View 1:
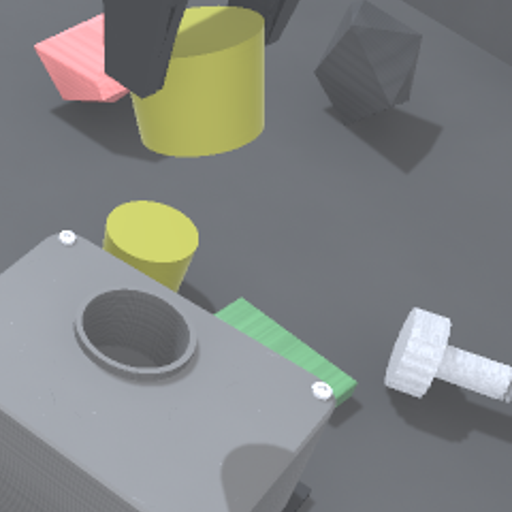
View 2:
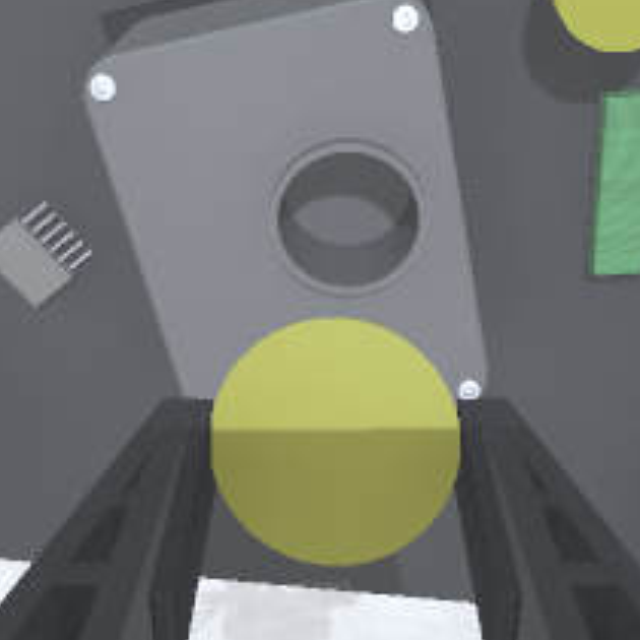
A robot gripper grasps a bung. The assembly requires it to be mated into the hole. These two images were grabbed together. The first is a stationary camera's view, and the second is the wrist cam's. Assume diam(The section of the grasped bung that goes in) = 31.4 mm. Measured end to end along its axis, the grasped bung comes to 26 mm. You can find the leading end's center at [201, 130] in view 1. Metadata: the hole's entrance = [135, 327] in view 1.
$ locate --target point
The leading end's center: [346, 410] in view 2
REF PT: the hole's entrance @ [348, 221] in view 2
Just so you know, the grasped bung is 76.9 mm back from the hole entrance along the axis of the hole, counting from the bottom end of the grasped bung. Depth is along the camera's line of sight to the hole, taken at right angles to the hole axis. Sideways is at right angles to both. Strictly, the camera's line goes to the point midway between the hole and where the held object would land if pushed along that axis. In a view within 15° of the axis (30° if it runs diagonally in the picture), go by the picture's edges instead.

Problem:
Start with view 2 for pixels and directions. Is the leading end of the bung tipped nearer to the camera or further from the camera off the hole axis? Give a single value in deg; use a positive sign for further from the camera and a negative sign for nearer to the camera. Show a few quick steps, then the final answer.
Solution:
Leading end at [346, 410]
20 mm back along its center line: [337, 434]
If it were straight, that would be at [348, 483]
The difference has a component of 43.1 px nearer to the camera
At about 6.03 px/mm, that's 43.1 / 6.03 = 7.1 mm
Its back end leans asin(7.1 / 20) = 21° that way, so its leading end points further from the camera
=> 21
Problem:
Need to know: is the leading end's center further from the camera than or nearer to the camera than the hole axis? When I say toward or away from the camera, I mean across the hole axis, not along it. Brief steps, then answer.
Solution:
View 2: leading end at [346, 410], hole at [348, 221]
View 1: leading end at [201, 130], hole at [135, 327]
Let g be the gap along the axis, d the offset away from view 2's camera, and s the offset to the right in view 2
s ≈ -1.2 mm
In view 2 it looks 29.2 mm out along the axis: 0.34 g + 0.94 d + 0.01 s = 29.2
In view 1 it looks 52.1 mm out along the axis: 0.7 g - 0.38 d + 0.6 s = 52.1
Solving: g = 77.2 mm, d = 3.2 mm
=> Further
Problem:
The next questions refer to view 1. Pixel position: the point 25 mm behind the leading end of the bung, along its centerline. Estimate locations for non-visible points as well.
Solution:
[190, 36]
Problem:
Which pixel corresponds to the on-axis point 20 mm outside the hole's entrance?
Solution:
[149, 280]
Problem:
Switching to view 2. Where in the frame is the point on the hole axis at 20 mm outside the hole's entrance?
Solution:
[349, 255]
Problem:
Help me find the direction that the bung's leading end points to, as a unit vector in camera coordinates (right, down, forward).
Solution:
[0.08, -0.15, 0.99]
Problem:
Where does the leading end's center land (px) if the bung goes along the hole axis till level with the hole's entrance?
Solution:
[343, 235]
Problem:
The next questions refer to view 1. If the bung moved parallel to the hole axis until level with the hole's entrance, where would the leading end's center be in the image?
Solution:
[140, 336]
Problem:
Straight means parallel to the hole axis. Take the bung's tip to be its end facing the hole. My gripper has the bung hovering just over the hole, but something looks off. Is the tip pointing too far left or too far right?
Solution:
Too far right.
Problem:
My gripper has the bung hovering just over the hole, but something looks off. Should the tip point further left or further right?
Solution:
Further left.
